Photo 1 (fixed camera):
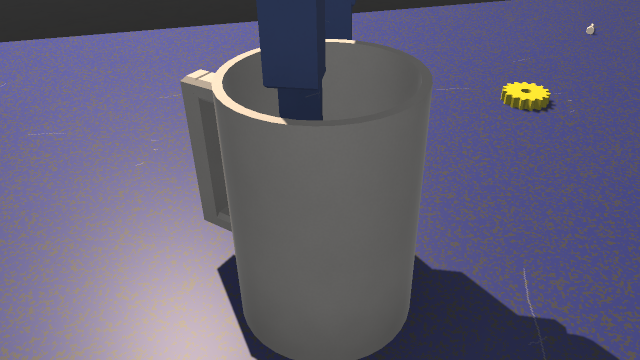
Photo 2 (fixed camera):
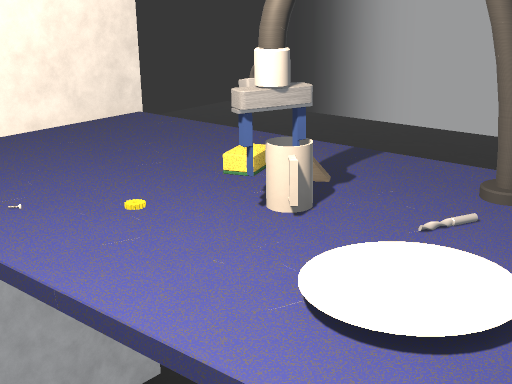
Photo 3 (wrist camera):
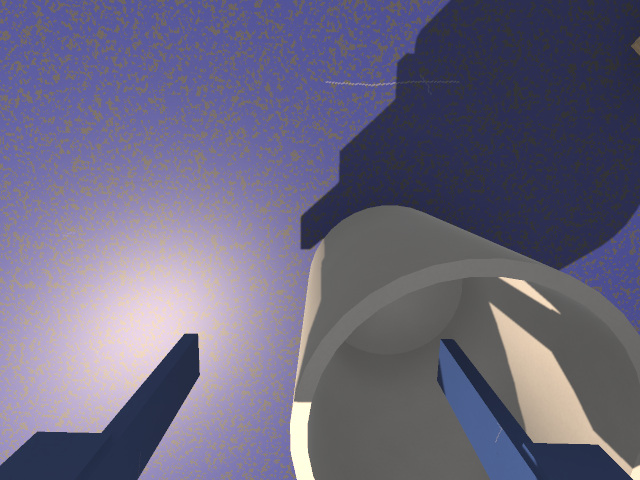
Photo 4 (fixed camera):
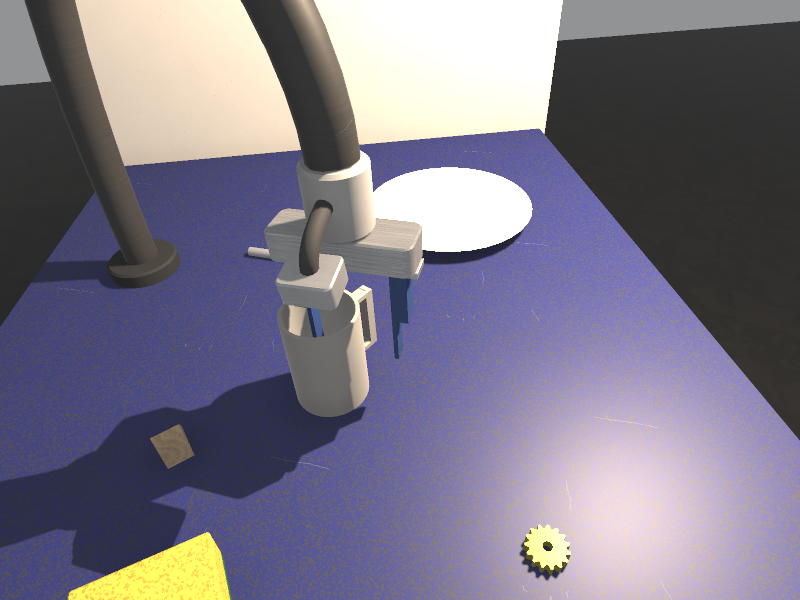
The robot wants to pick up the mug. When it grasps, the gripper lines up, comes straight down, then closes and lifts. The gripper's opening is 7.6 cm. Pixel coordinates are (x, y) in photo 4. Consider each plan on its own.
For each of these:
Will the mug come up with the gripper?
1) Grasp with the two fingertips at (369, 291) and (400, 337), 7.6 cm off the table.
No
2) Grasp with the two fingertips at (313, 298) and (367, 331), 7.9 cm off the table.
Yes
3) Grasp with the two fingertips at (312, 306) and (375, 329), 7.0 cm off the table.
Yes
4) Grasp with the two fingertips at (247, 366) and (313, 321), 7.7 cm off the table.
Yes
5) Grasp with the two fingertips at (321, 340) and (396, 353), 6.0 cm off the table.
Yes
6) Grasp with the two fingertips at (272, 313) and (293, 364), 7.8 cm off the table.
No
